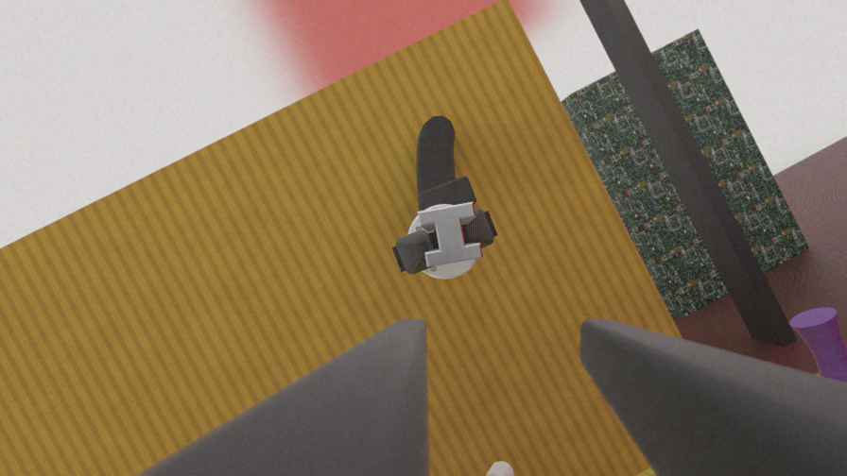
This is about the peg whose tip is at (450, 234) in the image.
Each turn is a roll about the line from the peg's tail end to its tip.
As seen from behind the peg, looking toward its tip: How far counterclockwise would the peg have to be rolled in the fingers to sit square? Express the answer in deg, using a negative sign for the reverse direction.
-11
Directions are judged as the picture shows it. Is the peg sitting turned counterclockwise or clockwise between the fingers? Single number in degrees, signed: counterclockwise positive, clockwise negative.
-11
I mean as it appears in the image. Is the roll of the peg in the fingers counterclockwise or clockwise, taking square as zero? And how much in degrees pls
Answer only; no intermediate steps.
clockwise, 11 degrees
